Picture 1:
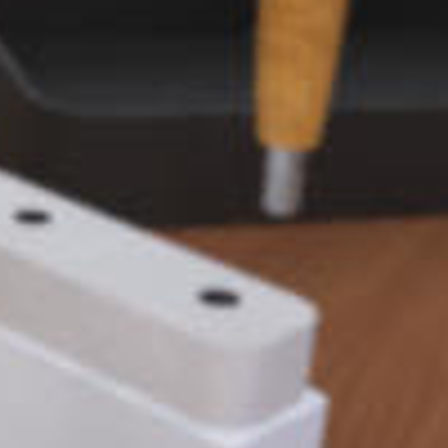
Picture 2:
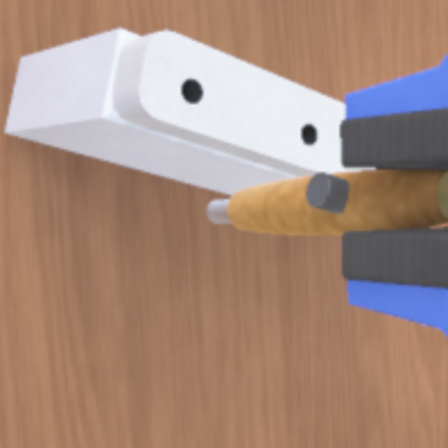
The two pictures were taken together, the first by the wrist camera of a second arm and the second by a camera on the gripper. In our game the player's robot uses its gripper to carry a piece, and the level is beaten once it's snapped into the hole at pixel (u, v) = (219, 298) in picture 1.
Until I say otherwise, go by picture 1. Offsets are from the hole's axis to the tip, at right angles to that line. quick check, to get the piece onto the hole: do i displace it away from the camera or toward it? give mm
toward the camera, 24.1 mm
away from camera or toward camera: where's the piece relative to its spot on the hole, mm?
away from camera, 24.1 mm
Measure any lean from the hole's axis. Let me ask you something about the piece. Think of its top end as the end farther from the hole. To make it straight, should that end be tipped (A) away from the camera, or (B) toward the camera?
A
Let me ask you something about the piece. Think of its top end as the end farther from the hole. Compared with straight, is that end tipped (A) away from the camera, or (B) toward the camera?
B
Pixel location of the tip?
x=280, y=207
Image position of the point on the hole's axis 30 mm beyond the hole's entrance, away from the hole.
x=245, y=63
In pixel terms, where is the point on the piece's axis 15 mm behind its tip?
x=291, y=102
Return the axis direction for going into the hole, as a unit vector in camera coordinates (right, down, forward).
[-0.06, 0.92, 0.39]
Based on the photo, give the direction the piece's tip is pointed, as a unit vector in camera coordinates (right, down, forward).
[-0.04, 0.90, 0.42]
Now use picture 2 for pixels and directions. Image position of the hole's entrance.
x=192, y=91
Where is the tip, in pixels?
x=216, y=211
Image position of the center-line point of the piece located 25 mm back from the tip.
x=292, y=206
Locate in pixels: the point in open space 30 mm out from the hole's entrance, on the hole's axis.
x=284, y=75
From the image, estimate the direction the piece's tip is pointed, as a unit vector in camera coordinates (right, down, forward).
[-0.73, 0.02, 0.68]
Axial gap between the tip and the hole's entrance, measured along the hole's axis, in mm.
3.1 mm
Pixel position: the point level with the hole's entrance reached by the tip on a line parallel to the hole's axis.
x=207, y=211
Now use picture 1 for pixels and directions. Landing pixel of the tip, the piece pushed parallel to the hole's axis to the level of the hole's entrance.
x=277, y=228
